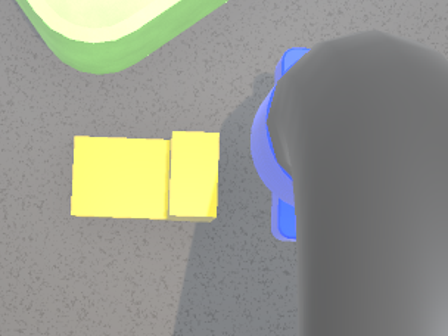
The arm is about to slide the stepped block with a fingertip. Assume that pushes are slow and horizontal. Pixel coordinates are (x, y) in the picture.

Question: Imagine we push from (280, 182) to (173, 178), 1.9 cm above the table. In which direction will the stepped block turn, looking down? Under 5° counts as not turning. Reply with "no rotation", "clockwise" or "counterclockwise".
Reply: no rotation
